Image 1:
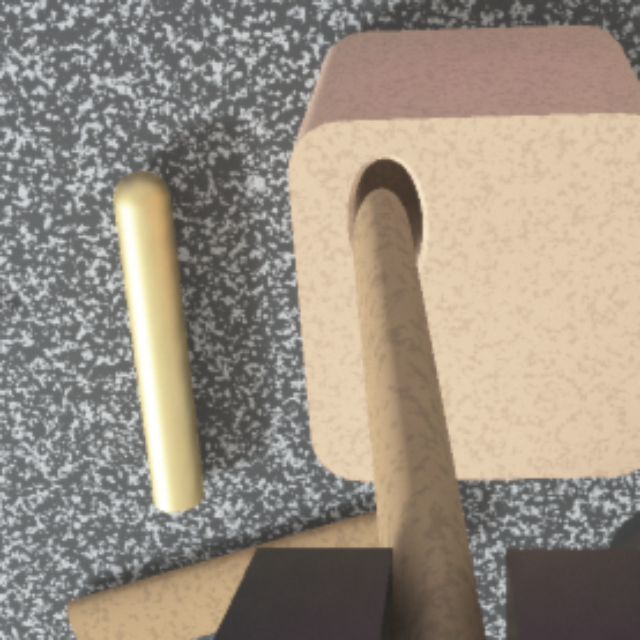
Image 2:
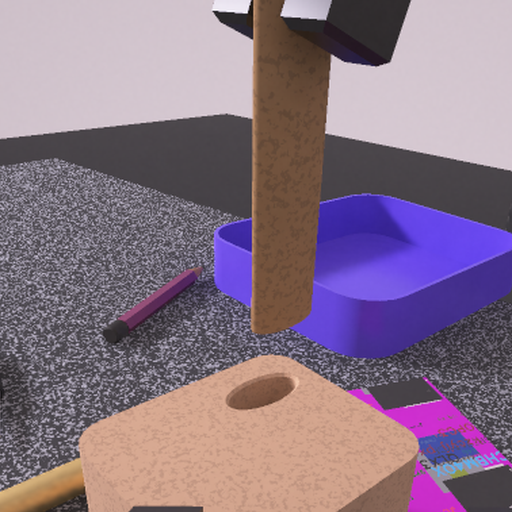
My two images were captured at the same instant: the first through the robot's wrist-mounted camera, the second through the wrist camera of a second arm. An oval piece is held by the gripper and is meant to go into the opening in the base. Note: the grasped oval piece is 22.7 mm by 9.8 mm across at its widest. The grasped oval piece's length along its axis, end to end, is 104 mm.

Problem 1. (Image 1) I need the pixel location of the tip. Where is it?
[382, 249]
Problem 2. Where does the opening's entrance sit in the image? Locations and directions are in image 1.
[388, 225]
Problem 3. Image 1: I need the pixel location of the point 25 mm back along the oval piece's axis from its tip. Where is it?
[394, 338]
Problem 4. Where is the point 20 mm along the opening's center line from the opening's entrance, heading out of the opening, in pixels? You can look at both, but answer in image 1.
[382, 273]
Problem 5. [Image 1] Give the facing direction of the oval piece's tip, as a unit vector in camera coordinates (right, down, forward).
[-0.10, -0.47, 0.88]
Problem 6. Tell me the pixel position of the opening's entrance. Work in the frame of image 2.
[263, 390]
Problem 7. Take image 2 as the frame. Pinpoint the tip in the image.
[282, 318]
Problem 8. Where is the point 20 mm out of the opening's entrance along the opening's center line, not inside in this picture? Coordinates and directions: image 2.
[264, 336]
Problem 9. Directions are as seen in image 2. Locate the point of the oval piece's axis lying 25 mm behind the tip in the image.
[285, 248]
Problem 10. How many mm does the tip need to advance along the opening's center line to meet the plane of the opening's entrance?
24.2 mm
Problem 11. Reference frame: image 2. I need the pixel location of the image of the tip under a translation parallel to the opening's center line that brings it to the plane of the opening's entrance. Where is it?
[279, 384]
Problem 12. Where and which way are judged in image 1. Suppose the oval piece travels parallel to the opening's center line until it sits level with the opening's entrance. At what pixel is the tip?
[389, 193]
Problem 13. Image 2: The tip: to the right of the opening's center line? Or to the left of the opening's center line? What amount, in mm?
5.2 mm right
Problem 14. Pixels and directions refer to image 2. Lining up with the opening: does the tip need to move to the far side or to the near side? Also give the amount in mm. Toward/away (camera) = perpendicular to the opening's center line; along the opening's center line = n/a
3.9 mm to the near side
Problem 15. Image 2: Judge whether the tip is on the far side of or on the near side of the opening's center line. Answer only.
far side
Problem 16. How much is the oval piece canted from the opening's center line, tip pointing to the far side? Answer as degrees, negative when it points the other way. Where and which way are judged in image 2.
9
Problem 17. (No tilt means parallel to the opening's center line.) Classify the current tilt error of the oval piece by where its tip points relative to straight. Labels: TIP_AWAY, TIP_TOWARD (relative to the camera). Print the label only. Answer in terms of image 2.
TIP_AWAY
